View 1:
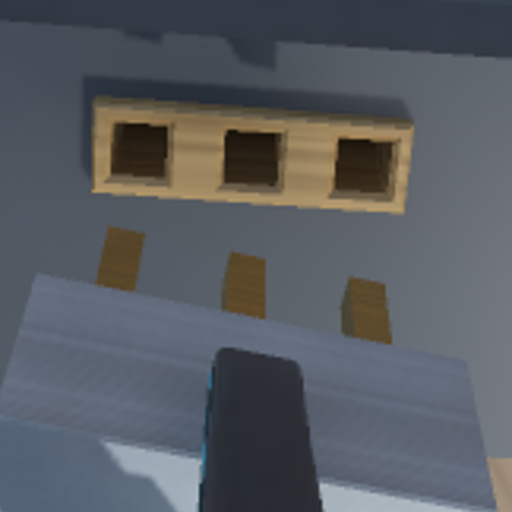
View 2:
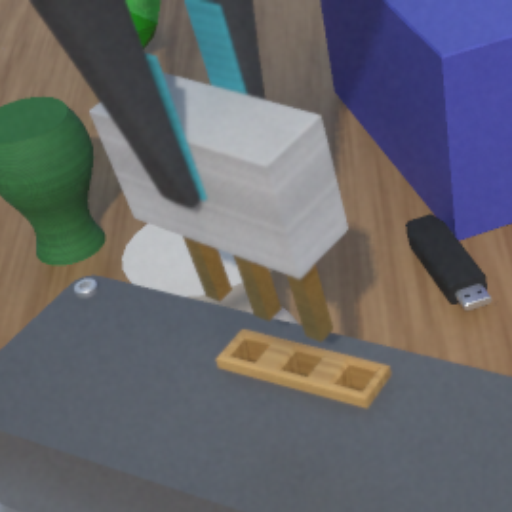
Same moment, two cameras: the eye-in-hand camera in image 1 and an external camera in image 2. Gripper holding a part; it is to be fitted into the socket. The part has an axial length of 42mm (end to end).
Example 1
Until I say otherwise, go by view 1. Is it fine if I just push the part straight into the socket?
No. Tilt the part's back end 6 degrees towards the camera, pivoting on its leading end. Twist it 9 degrees counterclockwise, as seen from its back end. Move the part 6.0 mm towards the camera. Then guide it straight in.
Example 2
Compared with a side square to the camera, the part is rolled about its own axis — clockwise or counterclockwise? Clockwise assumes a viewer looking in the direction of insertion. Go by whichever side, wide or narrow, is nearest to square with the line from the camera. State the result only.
clockwise
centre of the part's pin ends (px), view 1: [244, 270]
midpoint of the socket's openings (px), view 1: [251, 160]
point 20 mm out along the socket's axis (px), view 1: [250, 226]
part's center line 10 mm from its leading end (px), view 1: [241, 321]
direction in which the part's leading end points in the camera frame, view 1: [-0.01, -0.51, 0.86]
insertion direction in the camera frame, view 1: [-0.03, -0.42, 0.91]
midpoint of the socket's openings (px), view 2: [300, 360]
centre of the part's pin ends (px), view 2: [267, 312]
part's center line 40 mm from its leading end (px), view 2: [203, 122]
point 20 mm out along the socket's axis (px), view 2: [282, 277]
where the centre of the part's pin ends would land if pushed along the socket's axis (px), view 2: [284, 380]
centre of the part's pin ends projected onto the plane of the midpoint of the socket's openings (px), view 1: [245, 212]
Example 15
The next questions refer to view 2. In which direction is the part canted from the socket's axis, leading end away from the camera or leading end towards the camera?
away
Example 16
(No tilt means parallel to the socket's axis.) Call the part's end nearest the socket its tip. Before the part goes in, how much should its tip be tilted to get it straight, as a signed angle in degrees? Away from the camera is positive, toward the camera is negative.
-4°
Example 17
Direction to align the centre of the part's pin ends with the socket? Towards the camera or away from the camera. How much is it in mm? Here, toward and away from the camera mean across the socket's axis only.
away, 4.5 mm
